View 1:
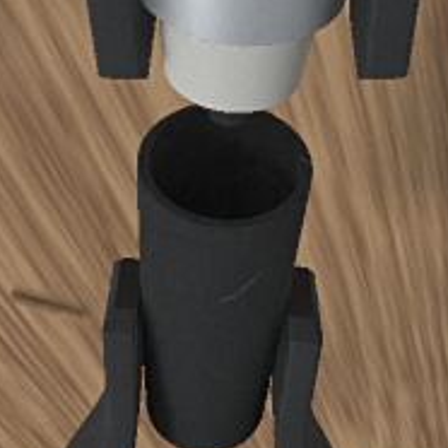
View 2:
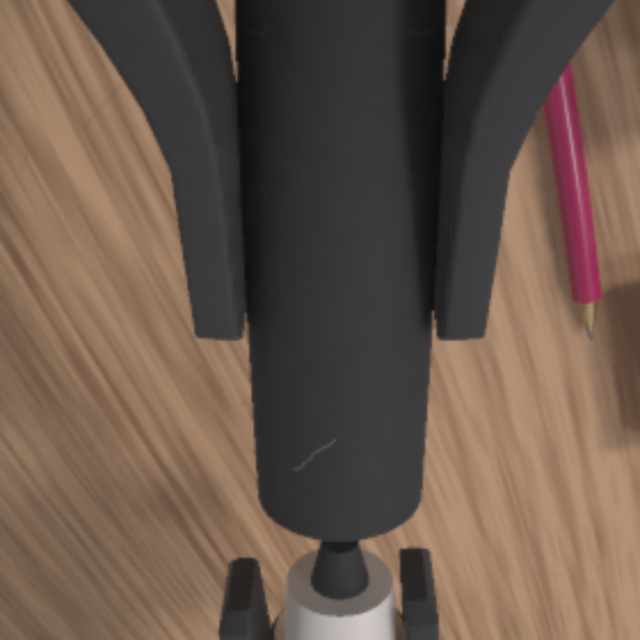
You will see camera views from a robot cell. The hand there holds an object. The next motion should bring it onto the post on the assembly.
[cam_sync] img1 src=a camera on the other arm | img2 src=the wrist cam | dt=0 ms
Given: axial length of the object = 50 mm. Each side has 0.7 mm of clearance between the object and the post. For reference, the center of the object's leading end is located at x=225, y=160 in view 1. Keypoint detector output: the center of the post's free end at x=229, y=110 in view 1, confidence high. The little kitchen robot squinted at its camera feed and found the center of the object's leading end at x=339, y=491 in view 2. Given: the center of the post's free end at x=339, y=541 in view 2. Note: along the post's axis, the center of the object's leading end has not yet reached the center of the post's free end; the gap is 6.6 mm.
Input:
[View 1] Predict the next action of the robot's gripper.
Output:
It's lined up and straight, so guide it straight on.
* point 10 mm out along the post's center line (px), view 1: x=223, y=183
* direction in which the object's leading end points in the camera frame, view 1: [0.08, -0.64, -0.76]
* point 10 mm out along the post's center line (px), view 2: x=340, y=465
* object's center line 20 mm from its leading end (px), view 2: x=340, y=314
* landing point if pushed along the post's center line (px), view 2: x=339, y=541
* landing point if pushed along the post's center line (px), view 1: x=229, y=110
